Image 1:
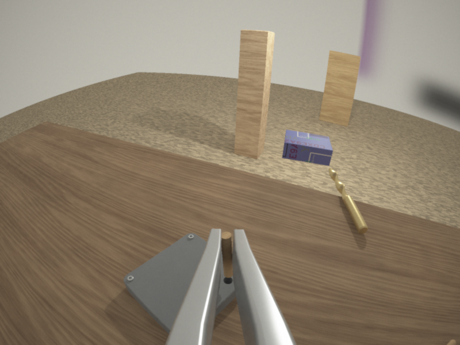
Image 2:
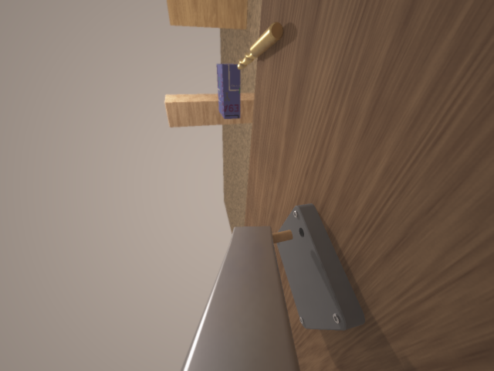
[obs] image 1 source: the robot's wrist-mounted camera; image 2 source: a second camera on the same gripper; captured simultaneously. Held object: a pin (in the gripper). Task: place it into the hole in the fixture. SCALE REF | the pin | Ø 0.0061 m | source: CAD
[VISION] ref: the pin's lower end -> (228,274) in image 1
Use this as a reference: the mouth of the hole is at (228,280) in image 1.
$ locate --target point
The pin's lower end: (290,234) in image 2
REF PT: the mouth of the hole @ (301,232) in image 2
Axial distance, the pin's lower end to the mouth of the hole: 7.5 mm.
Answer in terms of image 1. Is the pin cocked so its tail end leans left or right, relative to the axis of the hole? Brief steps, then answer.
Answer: Leading end at (228,274)
30 mm back along its center line: (226,241)
If it were straight, that would be at (230,244)
The difference has a component of 4.3 px left
At about 1.74 px/mm, that's 4.3 / 1.74 = 2.5 mm
Its tail end leans asin(2.5 / 30) = 5° that way, so its leading end points right
Answer: Left
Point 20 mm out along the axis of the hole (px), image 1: (229,262)
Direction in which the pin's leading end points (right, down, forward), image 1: [0.04, 0.89, 0.46]
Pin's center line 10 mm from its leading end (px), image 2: (275,237)
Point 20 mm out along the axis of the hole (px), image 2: (272,238)
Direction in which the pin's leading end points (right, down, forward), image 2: [0.97, -0.18, 0.14]
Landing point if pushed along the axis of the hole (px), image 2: (301,232)
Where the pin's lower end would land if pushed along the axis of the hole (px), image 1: (228,280)
